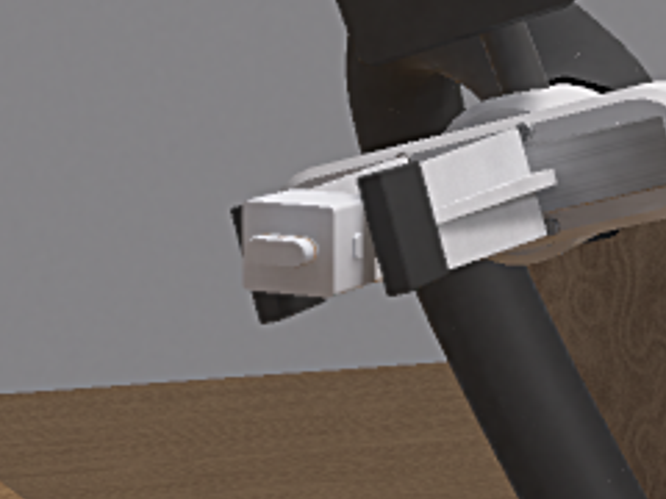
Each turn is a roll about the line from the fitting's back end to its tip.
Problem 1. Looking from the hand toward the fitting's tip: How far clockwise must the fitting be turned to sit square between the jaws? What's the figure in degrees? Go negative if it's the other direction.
+16
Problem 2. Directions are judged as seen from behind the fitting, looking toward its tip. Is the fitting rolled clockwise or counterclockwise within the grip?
Counterclockwise
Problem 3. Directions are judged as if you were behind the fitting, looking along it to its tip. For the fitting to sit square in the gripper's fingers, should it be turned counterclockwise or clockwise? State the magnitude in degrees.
Clockwise, 16°
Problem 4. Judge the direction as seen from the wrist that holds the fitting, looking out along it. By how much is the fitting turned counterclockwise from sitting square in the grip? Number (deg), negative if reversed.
+16
